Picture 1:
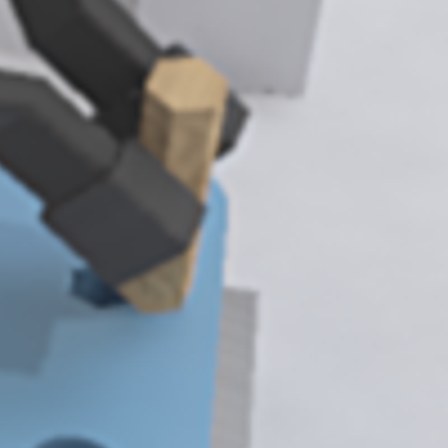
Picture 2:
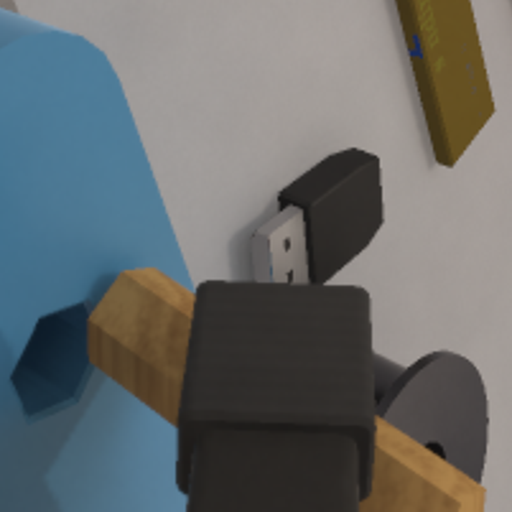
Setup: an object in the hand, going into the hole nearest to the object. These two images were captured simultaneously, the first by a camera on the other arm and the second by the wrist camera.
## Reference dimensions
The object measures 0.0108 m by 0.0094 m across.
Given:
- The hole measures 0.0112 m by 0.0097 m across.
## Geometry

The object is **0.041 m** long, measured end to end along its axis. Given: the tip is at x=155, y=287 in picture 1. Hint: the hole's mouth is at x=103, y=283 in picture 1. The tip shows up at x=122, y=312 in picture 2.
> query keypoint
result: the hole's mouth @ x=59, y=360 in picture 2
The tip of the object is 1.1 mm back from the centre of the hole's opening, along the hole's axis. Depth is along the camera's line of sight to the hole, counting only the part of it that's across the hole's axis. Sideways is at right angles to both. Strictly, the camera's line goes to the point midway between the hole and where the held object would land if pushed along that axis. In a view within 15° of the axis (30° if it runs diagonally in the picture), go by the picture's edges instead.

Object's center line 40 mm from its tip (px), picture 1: x=186, y=89
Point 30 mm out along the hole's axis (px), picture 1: x=126, y=114
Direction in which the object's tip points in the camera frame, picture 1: [-0.03, 0.69, 0.73]
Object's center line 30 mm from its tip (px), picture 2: x=352, y=477
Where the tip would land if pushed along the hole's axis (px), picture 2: x=115, y=309
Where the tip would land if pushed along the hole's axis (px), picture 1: x=154, y=293
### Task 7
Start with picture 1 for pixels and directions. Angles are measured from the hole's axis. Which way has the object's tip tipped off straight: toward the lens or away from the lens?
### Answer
Away from the lens, by 10°.
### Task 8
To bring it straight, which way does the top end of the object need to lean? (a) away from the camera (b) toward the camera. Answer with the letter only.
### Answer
a
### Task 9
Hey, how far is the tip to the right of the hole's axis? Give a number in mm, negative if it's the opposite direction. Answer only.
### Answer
7.6
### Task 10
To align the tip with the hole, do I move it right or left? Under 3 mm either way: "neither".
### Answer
Left
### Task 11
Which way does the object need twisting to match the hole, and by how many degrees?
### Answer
Counterclockwise, 13°
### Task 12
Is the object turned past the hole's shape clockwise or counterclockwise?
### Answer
clockwise
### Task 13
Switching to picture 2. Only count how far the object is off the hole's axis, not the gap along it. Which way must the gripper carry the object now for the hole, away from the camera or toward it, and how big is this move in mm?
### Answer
Toward the camera, 3.7 mm.
